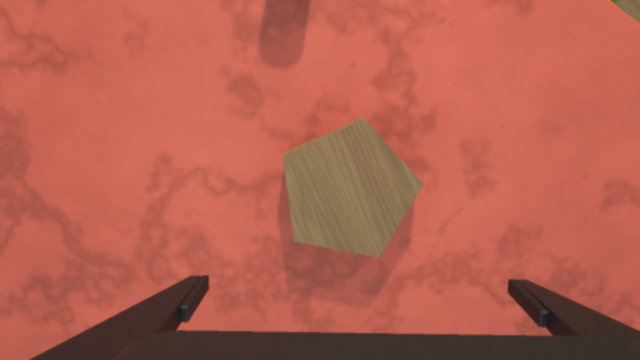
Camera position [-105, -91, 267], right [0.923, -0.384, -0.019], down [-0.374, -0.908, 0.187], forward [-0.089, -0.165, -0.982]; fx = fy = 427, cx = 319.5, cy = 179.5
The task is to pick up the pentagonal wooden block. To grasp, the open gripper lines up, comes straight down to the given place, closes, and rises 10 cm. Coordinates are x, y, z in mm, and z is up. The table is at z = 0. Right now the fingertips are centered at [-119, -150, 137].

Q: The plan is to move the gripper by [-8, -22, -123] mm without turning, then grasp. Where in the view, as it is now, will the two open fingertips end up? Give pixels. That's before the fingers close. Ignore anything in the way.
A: [267, 233] and [423, 234]

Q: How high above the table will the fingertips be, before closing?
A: 13 mm

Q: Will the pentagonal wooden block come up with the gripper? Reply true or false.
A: true

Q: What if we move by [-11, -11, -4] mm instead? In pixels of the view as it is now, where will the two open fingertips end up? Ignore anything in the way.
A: [197, 317] and [481, 321]
